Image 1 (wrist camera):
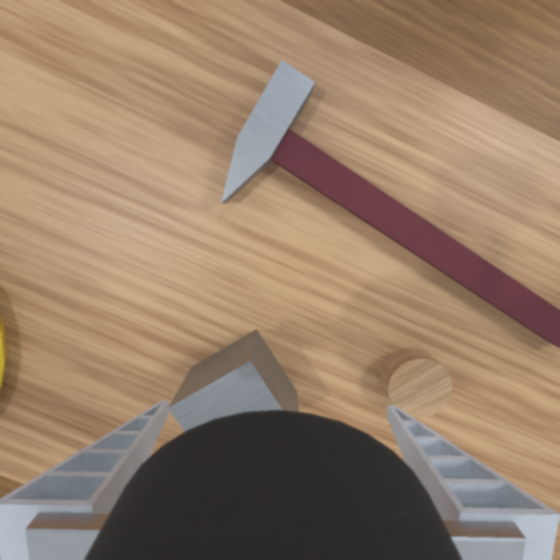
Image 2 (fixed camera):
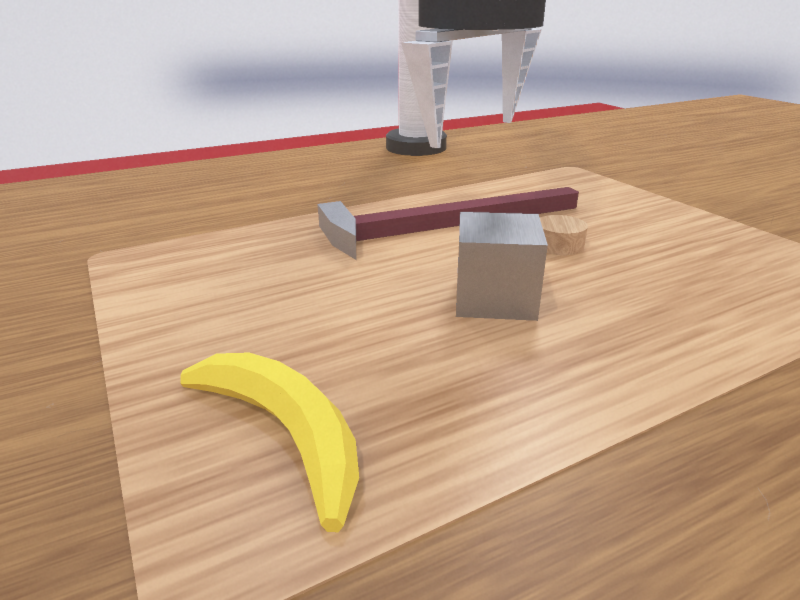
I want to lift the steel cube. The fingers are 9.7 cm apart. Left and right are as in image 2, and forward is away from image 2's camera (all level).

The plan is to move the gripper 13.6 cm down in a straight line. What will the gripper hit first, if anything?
The table
